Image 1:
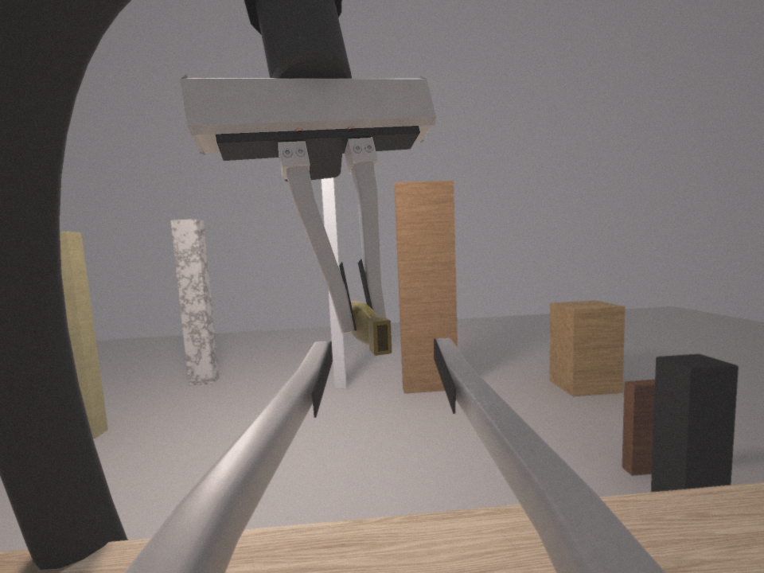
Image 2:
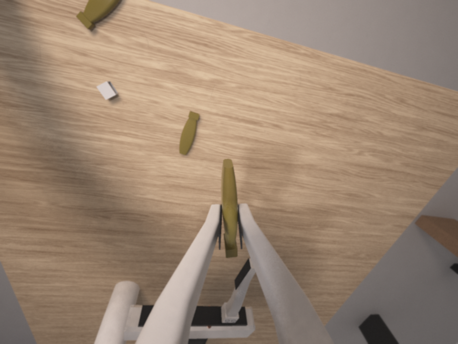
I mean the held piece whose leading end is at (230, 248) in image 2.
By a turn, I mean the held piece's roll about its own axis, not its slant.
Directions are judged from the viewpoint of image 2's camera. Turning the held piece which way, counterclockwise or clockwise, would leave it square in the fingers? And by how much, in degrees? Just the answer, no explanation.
clockwise, 6°

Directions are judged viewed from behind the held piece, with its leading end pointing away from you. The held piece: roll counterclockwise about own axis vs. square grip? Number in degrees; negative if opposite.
+6

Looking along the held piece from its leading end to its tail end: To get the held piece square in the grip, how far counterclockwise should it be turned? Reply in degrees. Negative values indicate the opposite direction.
+6
